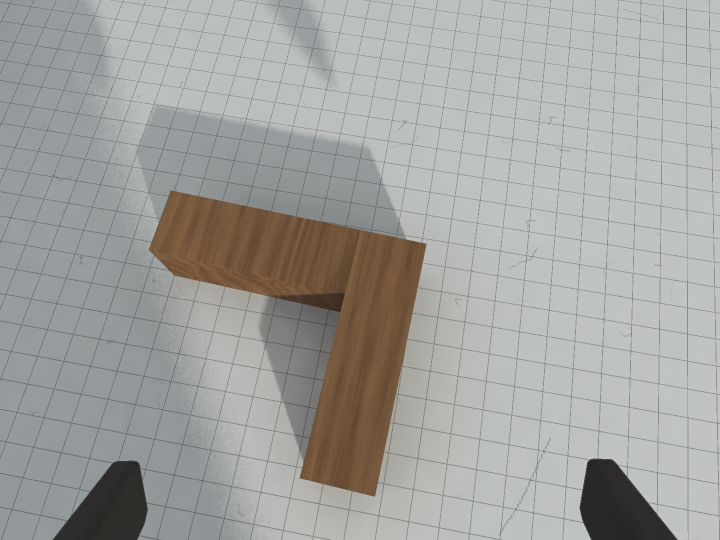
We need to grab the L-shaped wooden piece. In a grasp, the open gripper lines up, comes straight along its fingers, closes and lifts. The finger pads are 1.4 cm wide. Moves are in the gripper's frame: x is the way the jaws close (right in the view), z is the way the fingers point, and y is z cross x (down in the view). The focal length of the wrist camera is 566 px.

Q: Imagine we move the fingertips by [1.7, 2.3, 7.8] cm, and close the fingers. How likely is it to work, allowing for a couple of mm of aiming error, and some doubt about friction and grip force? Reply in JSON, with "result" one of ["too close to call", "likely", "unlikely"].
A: {"result": "likely"}
